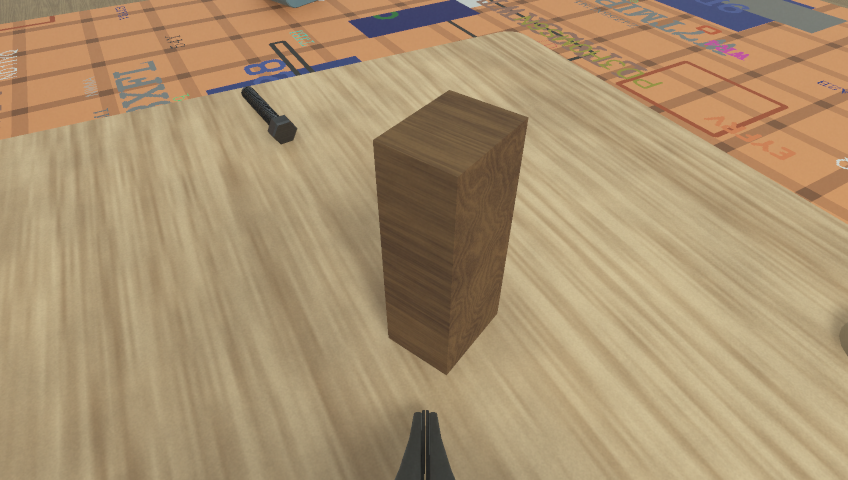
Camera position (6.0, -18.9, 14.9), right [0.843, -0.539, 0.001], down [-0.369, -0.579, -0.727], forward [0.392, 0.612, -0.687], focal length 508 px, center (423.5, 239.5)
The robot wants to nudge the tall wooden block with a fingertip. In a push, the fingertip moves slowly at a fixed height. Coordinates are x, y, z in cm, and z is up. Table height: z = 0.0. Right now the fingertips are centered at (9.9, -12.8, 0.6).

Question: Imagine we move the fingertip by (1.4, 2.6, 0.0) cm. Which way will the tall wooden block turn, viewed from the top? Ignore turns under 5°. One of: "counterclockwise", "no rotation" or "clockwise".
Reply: clockwise

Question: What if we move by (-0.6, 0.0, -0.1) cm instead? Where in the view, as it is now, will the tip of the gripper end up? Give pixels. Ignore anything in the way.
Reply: (407, 433)

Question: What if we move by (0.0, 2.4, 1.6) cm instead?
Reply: (382, 332)

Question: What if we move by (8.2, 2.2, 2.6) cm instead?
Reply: (586, 216)
